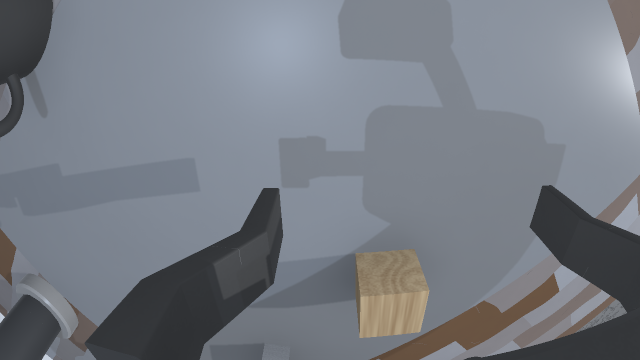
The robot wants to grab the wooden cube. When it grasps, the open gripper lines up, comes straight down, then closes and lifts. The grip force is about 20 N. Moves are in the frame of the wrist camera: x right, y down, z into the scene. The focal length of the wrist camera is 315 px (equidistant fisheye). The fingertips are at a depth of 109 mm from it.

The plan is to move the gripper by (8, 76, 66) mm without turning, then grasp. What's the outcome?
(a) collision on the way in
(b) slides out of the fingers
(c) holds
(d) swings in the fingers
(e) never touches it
e
